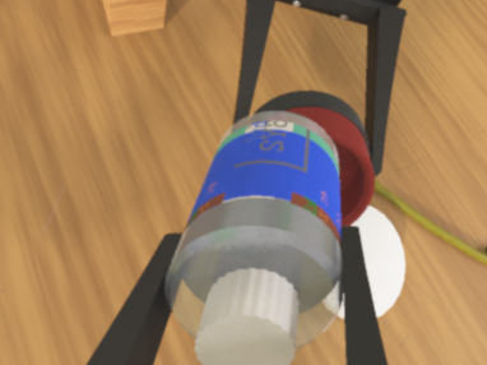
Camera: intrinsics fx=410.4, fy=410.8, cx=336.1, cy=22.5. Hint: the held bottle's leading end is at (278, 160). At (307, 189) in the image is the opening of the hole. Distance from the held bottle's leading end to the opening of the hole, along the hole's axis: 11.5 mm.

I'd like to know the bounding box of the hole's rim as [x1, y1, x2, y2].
[247, 140, 365, 235]
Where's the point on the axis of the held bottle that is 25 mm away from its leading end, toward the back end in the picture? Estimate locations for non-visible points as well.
(269, 208)
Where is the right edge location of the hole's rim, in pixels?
(365, 186)
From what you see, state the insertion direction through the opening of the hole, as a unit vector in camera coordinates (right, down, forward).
[-0.11, -0.34, 0.93]
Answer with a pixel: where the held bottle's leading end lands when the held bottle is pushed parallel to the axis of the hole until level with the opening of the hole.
(278, 143)
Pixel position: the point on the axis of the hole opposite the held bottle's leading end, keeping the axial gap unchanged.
(308, 209)
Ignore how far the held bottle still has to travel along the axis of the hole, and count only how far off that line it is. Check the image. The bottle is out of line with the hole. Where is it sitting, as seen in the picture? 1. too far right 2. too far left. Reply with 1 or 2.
2
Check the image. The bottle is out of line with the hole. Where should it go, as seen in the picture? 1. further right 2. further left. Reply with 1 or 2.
1
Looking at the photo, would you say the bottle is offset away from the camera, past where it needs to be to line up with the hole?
No
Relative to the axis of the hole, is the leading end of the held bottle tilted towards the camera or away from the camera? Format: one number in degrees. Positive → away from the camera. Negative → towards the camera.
+0.2
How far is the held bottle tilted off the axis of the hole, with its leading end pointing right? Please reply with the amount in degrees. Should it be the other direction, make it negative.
+5.1
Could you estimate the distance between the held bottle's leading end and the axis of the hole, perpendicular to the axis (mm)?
28.4
